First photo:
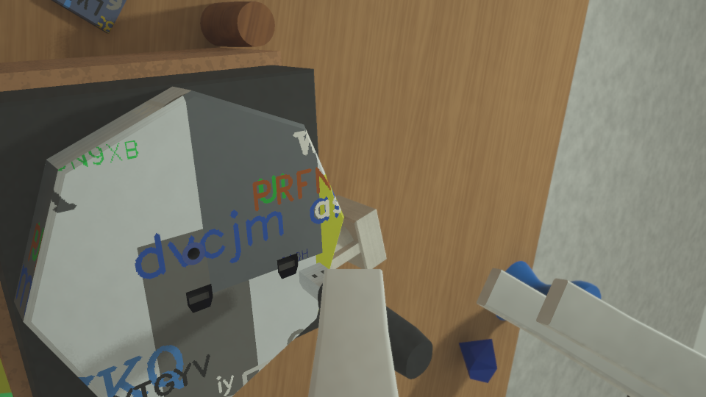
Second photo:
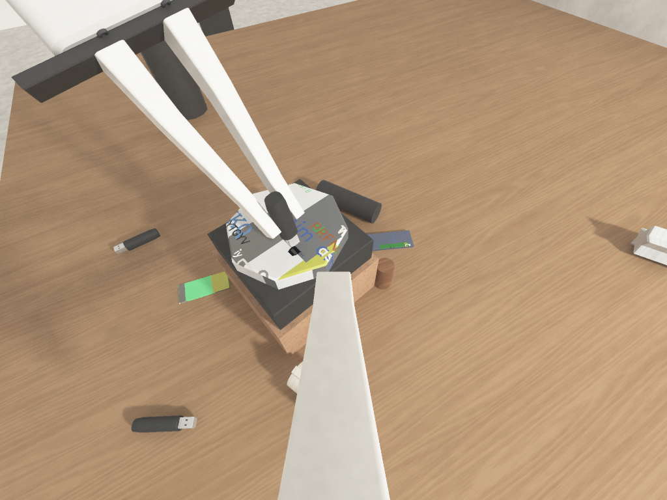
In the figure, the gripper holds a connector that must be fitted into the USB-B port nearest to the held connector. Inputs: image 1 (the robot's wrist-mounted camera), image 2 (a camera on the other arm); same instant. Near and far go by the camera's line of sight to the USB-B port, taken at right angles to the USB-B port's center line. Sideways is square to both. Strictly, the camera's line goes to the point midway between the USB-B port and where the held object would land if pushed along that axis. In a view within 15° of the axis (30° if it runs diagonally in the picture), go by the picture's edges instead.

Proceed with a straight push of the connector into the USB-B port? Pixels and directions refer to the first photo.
Not yet. Swing the connector's tail end 5 degrees up in the image and 4 degrees toward the camera, pivoting on its tip. Turn it 3 degrees clockwise, as seen from its tail end. Move the connector 0.9 mm down in the image. Then slide it straight in.
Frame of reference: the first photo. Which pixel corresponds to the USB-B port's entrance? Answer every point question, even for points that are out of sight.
x=288, y=266
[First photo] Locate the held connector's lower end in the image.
x=309, y=275
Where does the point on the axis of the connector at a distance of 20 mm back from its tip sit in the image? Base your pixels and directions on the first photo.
x=347, y=305
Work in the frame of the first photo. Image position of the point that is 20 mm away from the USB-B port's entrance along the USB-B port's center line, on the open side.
x=323, y=287
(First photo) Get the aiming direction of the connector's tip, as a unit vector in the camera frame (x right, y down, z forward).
[-0.63, -0.34, 0.70]
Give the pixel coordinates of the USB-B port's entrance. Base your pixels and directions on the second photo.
x=293, y=251
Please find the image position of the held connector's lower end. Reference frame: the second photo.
x=292, y=241
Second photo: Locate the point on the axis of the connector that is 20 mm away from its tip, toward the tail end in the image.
x=286, y=226
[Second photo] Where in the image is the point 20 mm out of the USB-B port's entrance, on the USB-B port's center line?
x=289, y=235
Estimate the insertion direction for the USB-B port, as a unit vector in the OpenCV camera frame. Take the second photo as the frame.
[0.03, 0.56, 0.82]
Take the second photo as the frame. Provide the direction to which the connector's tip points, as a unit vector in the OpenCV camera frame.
[0.12, 0.50, 0.86]
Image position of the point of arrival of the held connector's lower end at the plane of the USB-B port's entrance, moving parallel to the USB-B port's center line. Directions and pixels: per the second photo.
x=295, y=250
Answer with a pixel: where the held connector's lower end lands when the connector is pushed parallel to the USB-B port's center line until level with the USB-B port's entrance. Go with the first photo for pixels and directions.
x=288, y=263
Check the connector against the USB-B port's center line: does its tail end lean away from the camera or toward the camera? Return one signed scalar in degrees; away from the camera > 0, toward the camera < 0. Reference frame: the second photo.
-2
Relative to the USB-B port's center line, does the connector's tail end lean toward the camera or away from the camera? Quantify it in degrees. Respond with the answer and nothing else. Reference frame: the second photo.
Toward, 2 degrees
